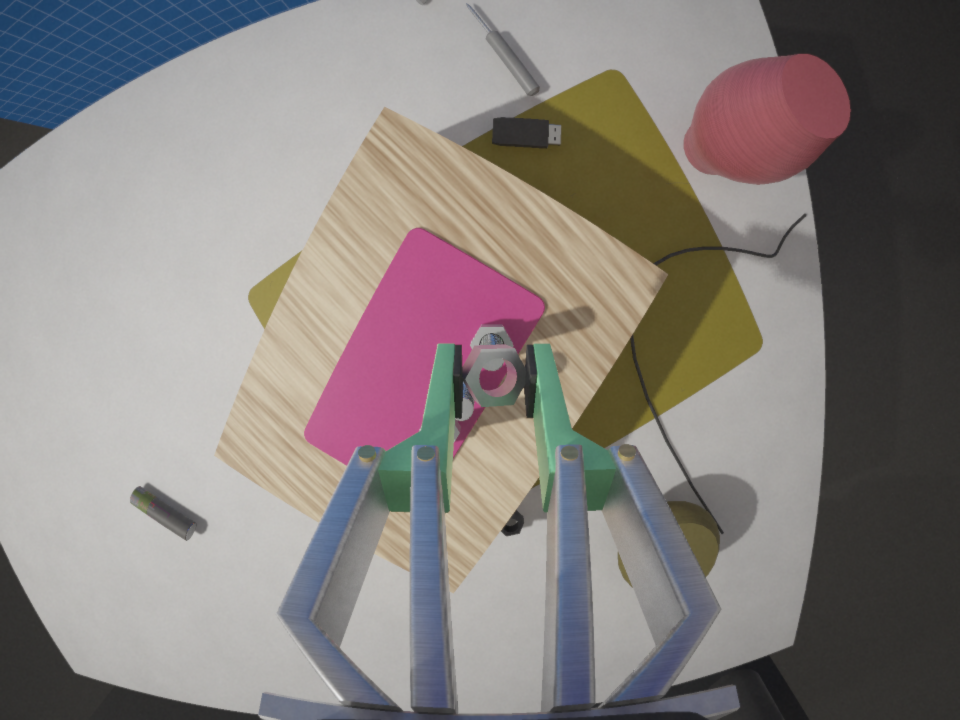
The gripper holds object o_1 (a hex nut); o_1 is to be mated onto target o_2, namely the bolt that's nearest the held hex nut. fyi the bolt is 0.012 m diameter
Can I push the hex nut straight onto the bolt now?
Not yet. Tilt the hex nut's back end 16 degrees to the left and 2 degrees toward the bottom of the picture, pivoting on its leading end. Move the hex nut 0.6 mm to the right and 4.1 mm toward the bottom of the picture. Then guide it straight on.
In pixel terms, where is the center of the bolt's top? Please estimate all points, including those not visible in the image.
(491, 358)
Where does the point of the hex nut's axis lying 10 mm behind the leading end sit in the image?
(498, 377)
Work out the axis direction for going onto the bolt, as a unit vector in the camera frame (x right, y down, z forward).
[0.02, -0.18, 0.98]
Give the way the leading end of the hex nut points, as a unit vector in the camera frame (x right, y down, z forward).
[-0.26, -0.14, 0.95]
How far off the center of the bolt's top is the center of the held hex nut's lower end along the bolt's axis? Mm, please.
Can't tell exactly from nearly end-on: roughly 31 to 53 mm. A side view would settle it.
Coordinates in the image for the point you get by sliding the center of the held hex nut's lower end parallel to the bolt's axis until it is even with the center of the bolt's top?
(490, 349)
